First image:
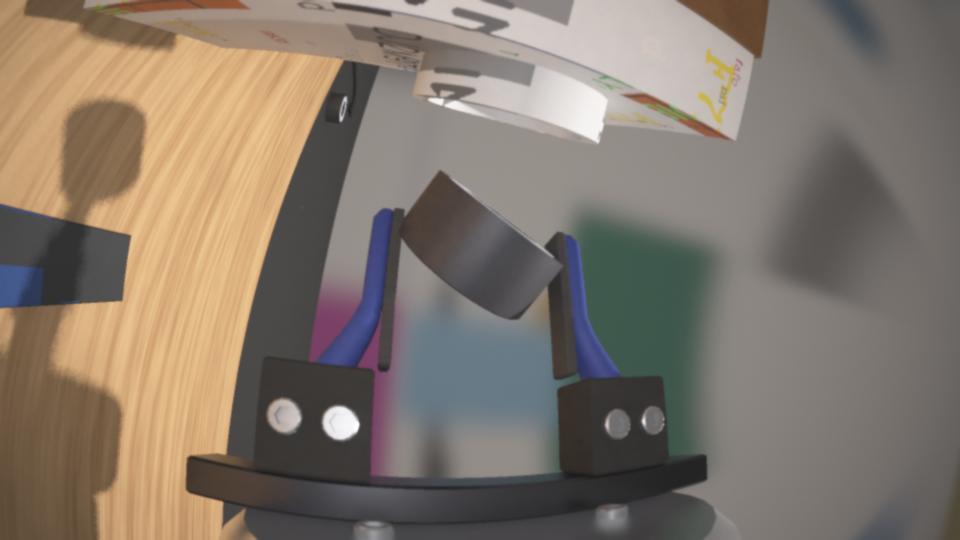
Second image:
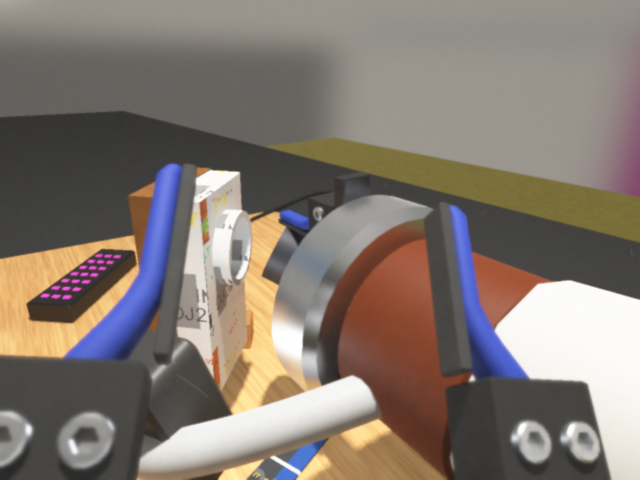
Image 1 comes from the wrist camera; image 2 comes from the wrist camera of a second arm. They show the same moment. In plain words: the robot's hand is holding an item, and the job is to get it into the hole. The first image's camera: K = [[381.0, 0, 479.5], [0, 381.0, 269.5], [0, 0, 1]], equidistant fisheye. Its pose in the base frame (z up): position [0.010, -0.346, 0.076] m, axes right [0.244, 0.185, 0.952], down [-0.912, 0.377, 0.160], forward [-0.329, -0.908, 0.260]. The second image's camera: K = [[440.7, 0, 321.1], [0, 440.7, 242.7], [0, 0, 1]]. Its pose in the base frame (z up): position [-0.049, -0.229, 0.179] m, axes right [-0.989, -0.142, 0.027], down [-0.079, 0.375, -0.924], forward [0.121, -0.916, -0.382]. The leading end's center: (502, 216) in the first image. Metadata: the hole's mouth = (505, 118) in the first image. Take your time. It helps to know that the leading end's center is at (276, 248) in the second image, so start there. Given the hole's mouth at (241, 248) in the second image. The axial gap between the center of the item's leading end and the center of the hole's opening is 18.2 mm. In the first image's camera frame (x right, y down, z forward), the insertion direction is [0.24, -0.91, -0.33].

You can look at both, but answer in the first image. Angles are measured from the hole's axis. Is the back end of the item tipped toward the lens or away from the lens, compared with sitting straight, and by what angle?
Toward the lens, 9°
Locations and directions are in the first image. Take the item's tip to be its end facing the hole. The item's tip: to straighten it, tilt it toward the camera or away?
Toward, by 9°.
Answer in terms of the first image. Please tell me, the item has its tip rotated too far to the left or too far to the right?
Too far to the right.
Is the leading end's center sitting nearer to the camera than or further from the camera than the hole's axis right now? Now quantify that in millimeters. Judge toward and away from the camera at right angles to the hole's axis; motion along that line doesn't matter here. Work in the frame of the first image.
3.3 mm nearer
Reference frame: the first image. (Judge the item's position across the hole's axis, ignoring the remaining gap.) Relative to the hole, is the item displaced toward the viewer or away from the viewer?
Toward the viewer
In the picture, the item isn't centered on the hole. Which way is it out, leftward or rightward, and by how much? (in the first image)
Rightward, 4.2 mm
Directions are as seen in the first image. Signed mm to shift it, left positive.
4.2 mm
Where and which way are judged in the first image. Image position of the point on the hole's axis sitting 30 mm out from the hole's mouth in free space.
(467, 263)
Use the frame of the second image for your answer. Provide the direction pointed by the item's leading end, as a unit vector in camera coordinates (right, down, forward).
[-0.89, -0.46, -0.02]
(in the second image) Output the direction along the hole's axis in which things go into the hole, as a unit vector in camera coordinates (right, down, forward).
[-0.99, -0.08, 0.12]
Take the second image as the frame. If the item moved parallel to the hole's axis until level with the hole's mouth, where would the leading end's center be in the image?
(238, 245)
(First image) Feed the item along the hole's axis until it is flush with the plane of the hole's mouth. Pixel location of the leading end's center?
(527, 122)
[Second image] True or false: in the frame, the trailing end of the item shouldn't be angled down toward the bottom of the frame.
True
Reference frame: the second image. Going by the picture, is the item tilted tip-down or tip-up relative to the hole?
tip-up
